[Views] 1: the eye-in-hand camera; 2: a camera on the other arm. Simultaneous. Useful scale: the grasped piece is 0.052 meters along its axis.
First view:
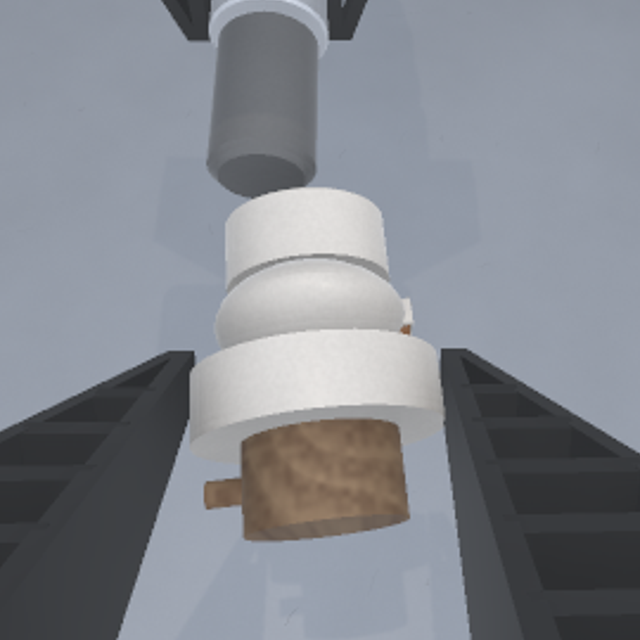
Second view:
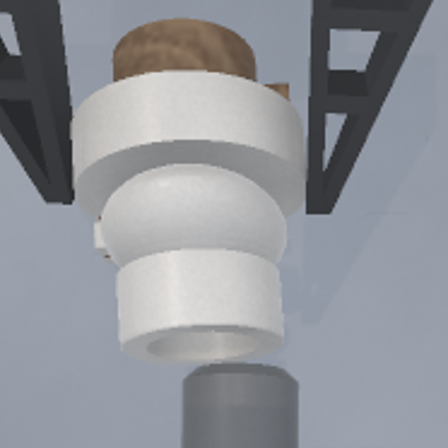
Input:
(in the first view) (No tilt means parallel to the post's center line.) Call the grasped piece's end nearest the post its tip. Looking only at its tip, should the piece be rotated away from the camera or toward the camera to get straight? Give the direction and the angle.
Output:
Away from the camera, 2°

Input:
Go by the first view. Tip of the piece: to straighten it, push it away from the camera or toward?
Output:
Away

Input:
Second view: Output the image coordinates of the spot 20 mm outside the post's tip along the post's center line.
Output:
[243, 251]

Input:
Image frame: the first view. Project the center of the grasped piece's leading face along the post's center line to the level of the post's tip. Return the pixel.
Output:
[305, 198]

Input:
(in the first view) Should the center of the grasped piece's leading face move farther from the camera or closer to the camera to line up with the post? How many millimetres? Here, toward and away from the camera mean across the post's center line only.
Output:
Closer, 6.5 mm

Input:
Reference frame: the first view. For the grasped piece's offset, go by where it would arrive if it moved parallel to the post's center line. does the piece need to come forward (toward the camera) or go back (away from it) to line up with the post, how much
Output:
forward, 6.5 mm

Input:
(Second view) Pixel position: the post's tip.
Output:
[241, 371]

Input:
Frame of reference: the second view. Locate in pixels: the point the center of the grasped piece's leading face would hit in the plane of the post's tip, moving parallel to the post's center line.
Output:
[203, 378]

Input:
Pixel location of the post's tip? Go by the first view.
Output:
[261, 178]

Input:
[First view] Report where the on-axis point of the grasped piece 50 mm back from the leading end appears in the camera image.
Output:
[326, 516]

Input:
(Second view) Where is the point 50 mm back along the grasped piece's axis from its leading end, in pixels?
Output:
[185, 73]

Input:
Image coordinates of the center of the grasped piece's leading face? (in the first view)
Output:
[304, 224]

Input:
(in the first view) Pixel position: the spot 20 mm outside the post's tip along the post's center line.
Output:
[255, 282]

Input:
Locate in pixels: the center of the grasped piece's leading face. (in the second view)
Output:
[203, 347]

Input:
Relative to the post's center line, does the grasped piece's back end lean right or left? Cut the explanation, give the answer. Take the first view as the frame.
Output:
Right

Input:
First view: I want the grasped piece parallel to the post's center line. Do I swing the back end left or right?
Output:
Left

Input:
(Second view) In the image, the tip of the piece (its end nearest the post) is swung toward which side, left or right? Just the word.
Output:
right

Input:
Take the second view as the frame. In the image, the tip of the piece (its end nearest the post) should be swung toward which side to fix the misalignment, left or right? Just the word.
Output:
left
